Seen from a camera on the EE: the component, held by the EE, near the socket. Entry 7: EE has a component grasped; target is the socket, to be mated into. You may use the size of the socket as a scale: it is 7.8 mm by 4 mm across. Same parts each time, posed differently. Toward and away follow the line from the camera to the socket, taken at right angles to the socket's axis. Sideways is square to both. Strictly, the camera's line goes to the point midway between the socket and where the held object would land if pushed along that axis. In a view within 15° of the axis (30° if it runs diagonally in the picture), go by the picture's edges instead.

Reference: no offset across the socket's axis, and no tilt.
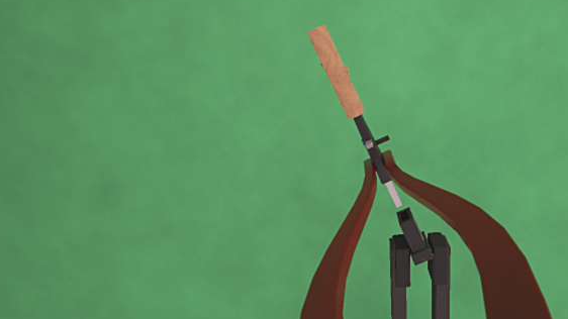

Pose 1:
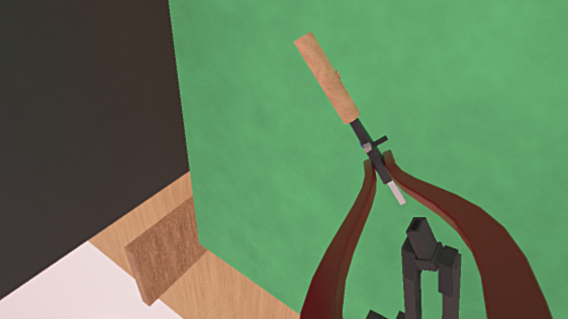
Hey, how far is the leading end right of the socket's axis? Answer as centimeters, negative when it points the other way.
-0.10
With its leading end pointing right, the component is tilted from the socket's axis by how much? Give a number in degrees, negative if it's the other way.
6
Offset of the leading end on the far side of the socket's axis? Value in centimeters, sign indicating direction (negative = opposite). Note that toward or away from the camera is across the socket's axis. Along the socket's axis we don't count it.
-0.16
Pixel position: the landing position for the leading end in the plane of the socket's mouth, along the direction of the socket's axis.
(414, 227)

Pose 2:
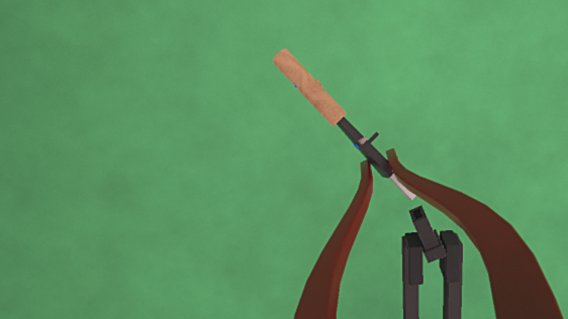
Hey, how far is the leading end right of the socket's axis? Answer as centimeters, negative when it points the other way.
0.09
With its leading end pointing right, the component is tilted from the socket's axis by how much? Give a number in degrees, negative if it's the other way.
18
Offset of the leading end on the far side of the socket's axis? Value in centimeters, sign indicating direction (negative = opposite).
-0.55
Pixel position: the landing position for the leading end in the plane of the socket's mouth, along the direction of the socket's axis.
(421, 218)

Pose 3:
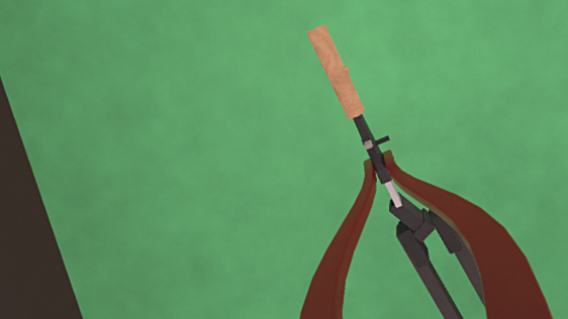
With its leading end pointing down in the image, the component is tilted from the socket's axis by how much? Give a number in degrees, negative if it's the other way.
23
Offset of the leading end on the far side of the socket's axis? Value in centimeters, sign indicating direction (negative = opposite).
-1.19
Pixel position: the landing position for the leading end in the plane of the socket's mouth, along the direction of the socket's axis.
(400, 204)

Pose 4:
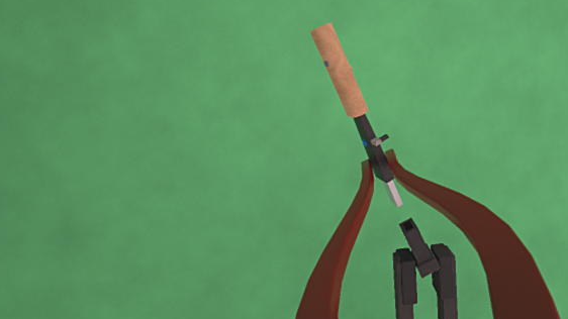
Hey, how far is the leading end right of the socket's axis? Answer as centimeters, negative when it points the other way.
-0.01
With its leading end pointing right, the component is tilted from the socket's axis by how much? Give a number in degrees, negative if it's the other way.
-2
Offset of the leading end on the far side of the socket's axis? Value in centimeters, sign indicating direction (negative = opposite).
0.19
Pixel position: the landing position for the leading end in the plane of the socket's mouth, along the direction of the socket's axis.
(406, 223)

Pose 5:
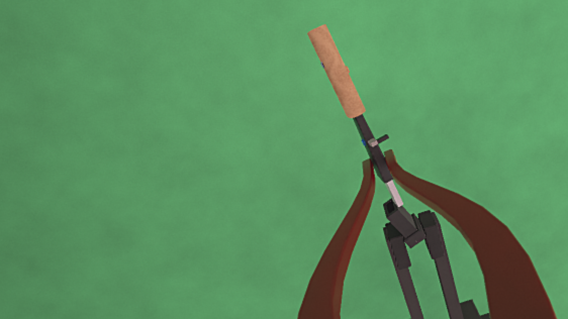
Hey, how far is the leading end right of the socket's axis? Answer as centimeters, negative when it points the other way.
0.45
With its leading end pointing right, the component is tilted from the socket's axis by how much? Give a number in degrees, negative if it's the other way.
-16
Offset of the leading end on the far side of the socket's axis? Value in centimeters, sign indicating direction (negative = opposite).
-0.63
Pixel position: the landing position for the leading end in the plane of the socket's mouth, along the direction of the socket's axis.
(401, 206)

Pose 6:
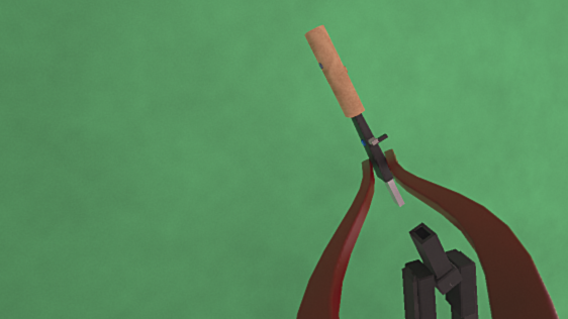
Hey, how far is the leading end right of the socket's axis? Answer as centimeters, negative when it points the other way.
-0.35
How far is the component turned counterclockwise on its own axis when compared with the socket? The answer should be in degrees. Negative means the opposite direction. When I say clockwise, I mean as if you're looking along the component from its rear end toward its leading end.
0
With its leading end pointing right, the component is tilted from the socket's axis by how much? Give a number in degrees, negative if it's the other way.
1
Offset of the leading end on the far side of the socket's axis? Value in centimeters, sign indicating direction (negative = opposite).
2.87
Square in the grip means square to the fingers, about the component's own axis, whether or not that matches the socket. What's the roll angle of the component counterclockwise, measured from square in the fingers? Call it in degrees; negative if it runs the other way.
20
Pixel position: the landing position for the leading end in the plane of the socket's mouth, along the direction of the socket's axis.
(399, 203)

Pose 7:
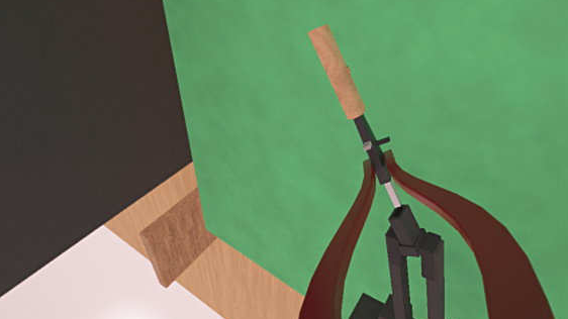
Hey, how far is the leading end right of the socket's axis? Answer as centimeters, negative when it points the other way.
0.19
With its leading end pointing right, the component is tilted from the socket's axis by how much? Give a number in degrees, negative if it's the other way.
-2
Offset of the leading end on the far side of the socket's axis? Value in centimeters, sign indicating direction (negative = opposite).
-0.56
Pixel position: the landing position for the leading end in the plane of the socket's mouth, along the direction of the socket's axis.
(404, 215)
